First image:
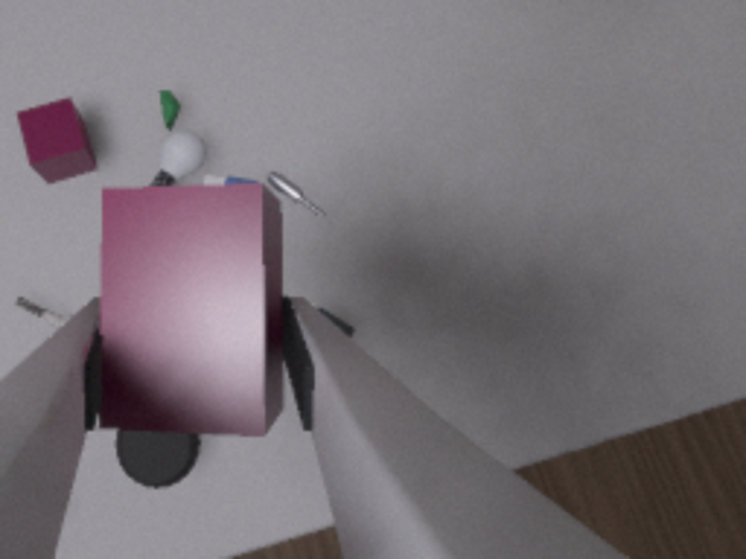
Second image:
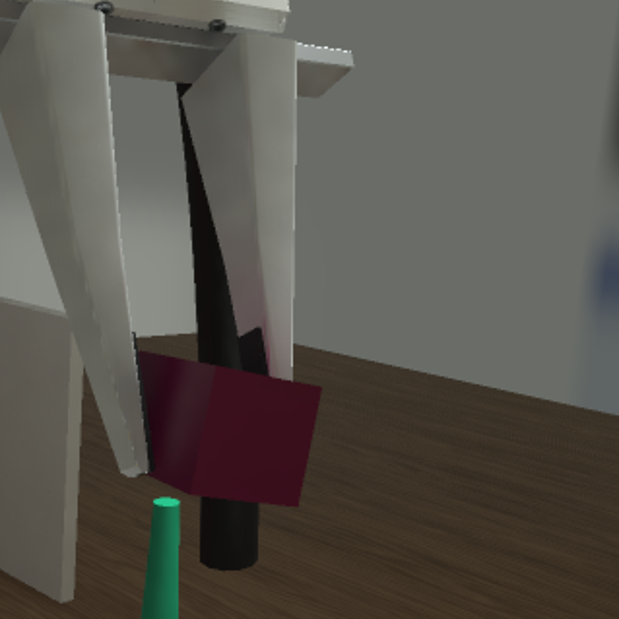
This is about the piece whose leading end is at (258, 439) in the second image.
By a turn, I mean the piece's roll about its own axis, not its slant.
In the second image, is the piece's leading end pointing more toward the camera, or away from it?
toward
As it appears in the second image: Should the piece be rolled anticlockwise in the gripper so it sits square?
yes
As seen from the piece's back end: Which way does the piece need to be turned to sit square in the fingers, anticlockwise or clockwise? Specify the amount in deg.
clockwise, 13°
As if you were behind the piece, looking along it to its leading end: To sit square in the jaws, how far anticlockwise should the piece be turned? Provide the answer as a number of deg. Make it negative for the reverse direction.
-13
